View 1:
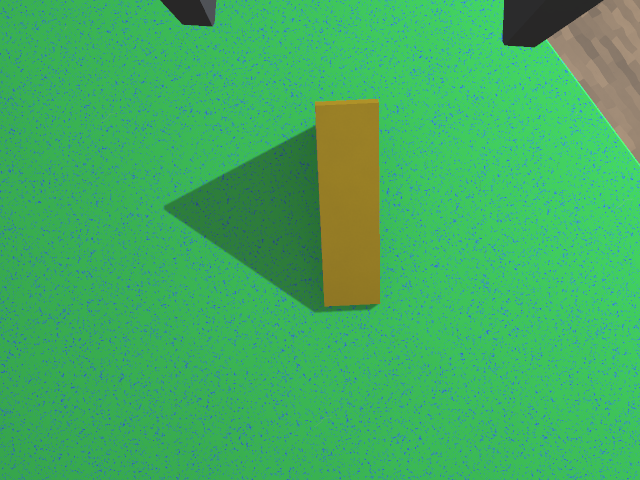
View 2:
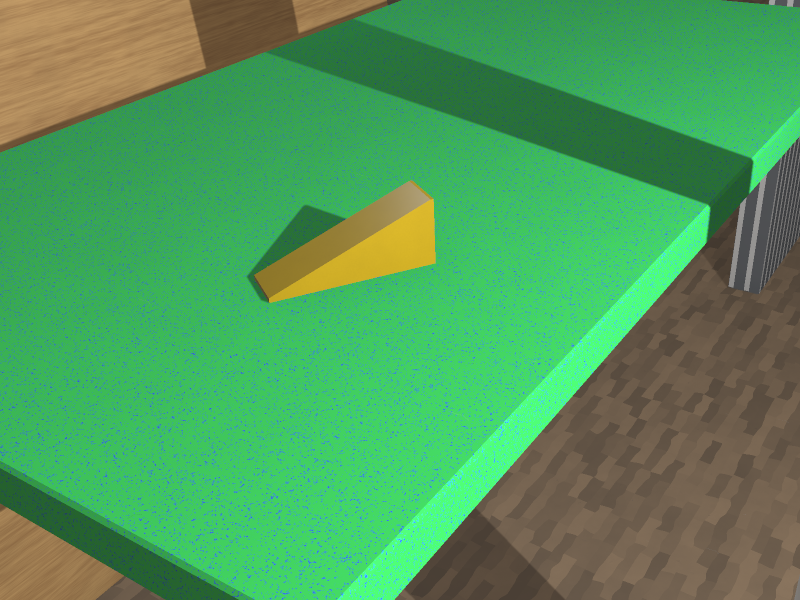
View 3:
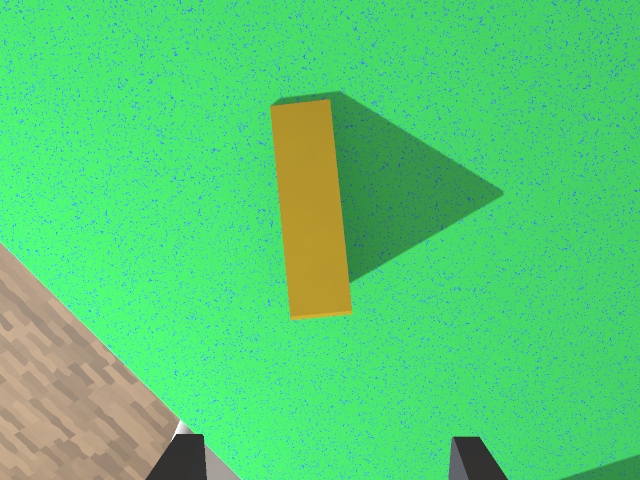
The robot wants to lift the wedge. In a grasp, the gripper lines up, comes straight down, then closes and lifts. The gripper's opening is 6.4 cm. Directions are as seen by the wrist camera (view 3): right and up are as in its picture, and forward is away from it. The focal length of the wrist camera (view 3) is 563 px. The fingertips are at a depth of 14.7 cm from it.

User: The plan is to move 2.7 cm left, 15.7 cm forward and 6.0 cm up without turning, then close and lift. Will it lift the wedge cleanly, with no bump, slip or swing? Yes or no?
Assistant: No
